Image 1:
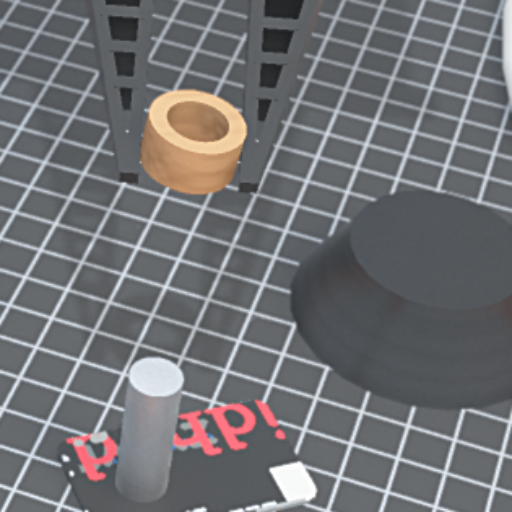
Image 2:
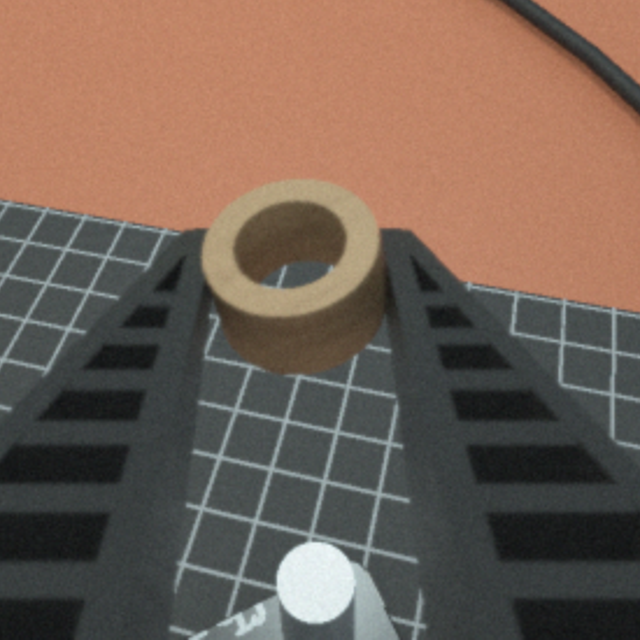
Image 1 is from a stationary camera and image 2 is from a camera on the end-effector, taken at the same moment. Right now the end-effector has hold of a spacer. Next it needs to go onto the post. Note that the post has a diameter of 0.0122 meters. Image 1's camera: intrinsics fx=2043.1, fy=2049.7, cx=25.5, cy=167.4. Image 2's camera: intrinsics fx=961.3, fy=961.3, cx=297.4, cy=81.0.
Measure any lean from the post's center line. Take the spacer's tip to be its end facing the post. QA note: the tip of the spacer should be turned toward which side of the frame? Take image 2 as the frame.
Left
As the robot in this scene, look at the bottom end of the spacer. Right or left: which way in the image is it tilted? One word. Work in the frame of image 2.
right
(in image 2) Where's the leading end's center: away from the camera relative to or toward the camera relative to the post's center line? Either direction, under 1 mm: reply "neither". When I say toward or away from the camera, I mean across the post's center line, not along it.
away
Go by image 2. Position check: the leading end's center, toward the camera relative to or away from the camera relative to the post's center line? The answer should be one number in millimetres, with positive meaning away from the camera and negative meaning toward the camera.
+3.8
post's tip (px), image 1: (156, 376)
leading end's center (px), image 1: (186, 162)
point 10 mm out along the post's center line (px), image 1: (160, 344)
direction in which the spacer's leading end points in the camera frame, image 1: [-0.17, 0.75, 0.64]
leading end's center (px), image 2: (303, 303)
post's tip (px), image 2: (315, 581)
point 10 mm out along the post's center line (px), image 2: (313, 551)
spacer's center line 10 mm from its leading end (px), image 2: (290, 247)
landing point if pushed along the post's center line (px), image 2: (316, 556)
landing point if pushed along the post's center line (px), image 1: (154, 388)
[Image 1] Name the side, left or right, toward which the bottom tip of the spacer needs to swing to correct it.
right
